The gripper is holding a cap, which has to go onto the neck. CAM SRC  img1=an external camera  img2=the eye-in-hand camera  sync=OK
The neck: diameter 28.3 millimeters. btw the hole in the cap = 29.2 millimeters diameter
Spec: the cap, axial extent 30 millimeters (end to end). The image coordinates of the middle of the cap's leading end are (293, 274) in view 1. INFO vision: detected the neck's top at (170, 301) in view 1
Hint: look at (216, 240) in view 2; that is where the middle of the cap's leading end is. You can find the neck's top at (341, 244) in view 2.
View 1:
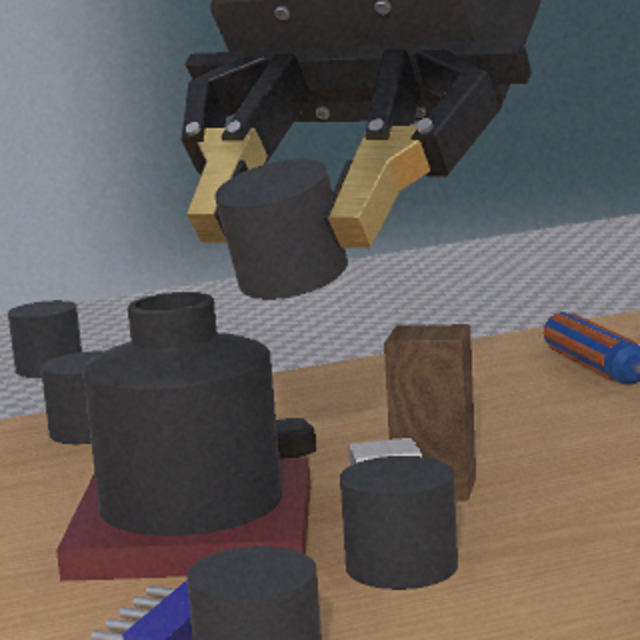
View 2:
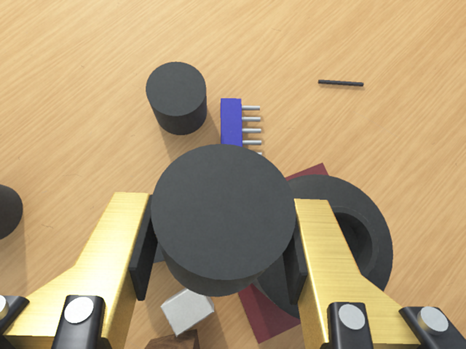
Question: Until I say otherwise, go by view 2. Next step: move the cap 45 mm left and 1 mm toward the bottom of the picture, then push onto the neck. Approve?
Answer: Not yet. That move goes the wrong way. Swing the cap's tail end 3 degrees left and 14 degrees toward the bottom of the picture, pivoting on its leading end. Shift the cap 45 mm right and 1 mm toward the bottom of the picture. Then push it straight on.
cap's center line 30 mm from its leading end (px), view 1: (270, 183)
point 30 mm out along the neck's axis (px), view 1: (161, 209)
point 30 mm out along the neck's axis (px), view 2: (386, 242)
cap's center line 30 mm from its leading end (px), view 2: (225, 205)
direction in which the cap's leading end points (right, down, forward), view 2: [-0.11, 0.46, 0.88]
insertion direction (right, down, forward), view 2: [-0.06, 0.24, 0.97]
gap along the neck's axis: 10 mm
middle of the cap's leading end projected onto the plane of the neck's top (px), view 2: (216, 241)
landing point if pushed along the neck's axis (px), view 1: (295, 305)
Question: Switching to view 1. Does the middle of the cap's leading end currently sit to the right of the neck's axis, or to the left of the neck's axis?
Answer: right
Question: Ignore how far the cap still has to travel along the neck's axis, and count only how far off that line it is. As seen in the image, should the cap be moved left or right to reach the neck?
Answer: Left
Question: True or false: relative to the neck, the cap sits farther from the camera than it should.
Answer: False
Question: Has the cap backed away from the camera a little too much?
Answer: No
